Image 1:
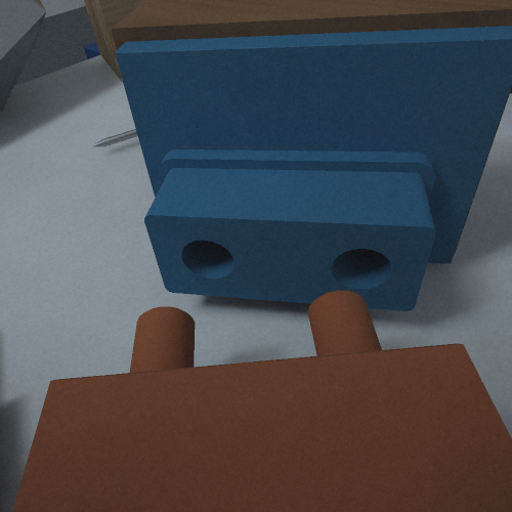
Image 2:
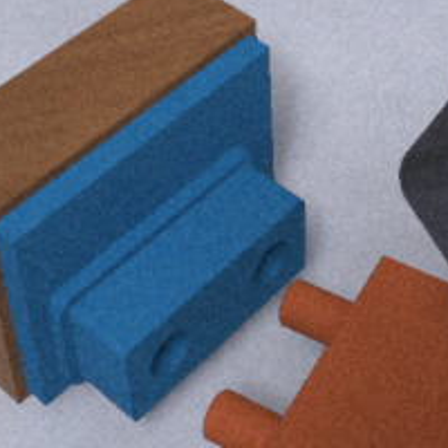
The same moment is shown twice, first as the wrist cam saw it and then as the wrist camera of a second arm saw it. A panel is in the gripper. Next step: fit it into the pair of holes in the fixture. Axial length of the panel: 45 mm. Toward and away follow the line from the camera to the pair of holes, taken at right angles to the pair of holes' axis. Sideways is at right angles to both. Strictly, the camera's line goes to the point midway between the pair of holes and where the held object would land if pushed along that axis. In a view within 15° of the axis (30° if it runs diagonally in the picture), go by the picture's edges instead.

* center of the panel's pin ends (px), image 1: (250, 314)
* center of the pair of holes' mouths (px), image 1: (281, 264)
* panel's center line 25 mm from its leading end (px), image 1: (267, 495)
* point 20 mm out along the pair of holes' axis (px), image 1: (267, 368)
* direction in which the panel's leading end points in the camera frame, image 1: [-0.05, -0.68, 0.73]
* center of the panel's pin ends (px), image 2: (252, 354)
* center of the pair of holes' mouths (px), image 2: (222, 307)
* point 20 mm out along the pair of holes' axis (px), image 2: (305, 370)
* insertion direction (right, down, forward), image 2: [-0.74, -0.38, 0.55]
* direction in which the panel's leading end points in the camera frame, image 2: [-0.88, -0.29, 0.39]
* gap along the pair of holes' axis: 11.0 mm
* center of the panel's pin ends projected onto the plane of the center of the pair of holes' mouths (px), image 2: (208, 320)
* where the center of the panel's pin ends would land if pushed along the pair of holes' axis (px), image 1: (260, 263)

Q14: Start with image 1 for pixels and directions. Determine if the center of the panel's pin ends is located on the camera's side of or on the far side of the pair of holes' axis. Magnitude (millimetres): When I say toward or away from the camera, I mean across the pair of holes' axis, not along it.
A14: far side, 0.5 mm

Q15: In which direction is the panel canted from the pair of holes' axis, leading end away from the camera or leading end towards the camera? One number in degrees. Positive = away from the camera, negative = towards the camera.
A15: 0.9

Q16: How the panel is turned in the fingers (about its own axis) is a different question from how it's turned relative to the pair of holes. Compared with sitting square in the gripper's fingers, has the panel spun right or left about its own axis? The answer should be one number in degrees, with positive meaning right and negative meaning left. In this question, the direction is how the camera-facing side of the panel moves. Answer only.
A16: 0.0

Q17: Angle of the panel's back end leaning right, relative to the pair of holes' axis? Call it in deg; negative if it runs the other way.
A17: 13.2

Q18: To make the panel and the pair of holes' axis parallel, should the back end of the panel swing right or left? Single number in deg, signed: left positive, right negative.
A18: 13.2

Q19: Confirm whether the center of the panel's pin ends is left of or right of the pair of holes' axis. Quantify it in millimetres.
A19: left, 3.6 mm

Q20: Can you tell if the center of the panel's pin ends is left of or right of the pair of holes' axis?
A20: left

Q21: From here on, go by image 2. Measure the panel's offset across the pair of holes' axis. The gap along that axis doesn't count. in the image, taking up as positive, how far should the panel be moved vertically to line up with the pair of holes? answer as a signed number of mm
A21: +3.3 mm

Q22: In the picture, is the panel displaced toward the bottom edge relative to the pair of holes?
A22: Yes
